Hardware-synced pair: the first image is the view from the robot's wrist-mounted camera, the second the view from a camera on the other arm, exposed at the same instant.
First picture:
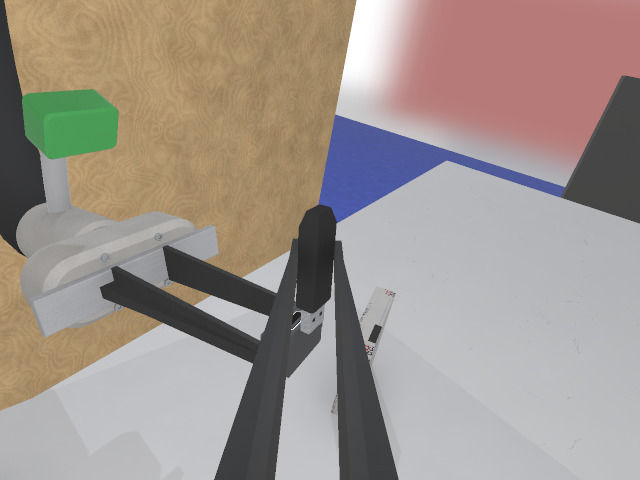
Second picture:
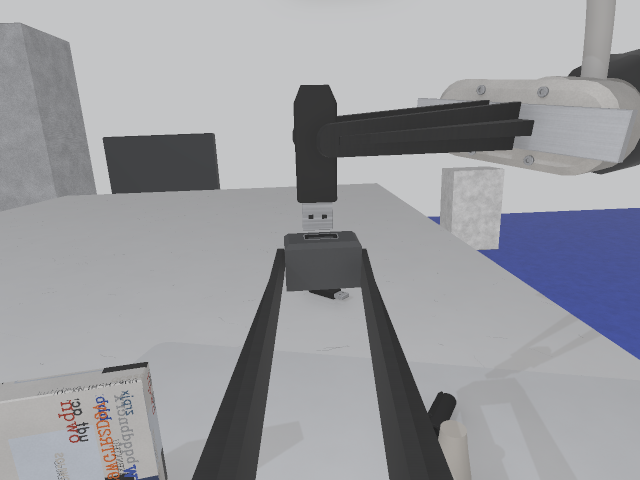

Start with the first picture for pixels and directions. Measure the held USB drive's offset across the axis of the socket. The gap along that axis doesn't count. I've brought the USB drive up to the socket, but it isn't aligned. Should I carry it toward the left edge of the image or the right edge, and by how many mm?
The left edge, 7.7 mm

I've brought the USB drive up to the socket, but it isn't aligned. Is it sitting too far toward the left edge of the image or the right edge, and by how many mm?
The right edge, 7.7 mm

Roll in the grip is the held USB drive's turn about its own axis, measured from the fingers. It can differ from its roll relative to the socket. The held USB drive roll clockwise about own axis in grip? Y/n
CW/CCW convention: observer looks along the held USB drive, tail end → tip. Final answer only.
Yes

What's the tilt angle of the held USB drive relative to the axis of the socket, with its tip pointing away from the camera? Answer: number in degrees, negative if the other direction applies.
-0.5

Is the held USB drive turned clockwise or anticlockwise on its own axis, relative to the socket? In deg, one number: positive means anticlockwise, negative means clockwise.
-3.5

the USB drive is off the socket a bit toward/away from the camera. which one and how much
toward, 3.8 mm

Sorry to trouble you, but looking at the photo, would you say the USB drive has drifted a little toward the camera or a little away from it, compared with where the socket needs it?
toward

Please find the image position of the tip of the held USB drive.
x=312, y=325

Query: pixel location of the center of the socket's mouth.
x=294, y=320

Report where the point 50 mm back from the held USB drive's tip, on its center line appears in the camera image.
x=318, y=218

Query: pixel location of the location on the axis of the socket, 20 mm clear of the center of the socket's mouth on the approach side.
x=295, y=281

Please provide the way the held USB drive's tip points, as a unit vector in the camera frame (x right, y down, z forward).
[-0.06, 0.89, 0.44]

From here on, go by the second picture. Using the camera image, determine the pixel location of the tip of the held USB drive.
x=317, y=228

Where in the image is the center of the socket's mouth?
x=321, y=236

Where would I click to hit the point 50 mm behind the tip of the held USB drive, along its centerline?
x=314, y=96

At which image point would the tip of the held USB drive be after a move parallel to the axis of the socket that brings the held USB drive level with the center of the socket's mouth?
x=317, y=228

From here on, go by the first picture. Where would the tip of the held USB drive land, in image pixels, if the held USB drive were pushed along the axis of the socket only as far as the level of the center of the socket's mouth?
x=312, y=326

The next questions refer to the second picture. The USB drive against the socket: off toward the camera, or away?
away

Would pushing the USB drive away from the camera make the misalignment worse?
Yes
